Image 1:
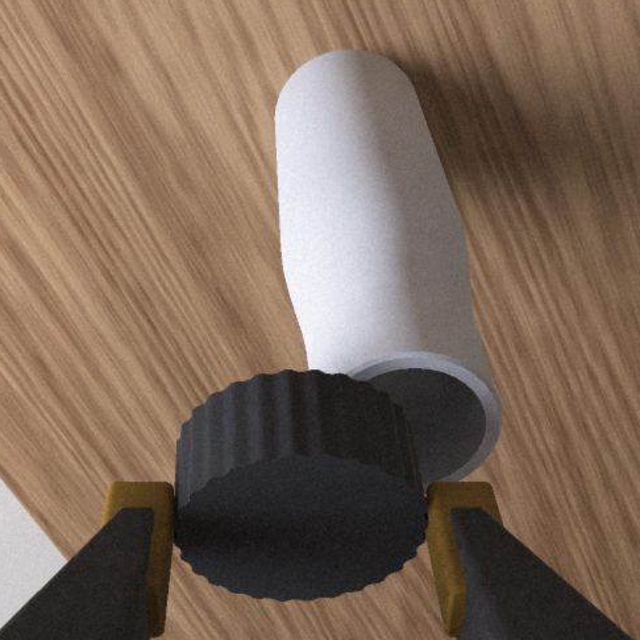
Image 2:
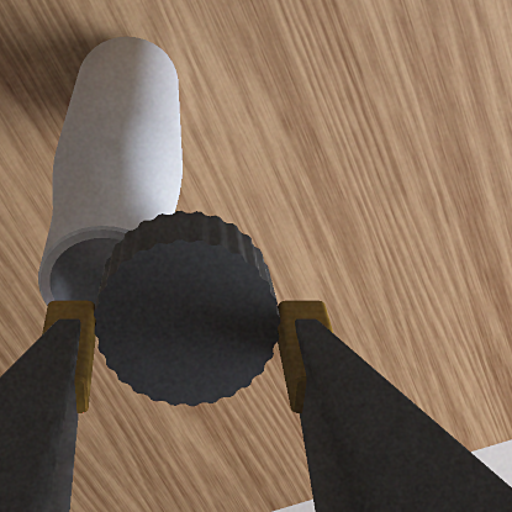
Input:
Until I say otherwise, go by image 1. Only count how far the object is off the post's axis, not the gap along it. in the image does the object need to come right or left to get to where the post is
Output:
right
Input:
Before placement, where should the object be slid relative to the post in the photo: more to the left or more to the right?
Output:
It should be slid more to the right.
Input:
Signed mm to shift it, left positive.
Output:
-18 mm
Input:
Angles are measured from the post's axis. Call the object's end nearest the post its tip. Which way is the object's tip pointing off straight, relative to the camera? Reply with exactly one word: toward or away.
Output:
toward
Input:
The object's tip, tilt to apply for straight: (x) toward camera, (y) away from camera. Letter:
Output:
y
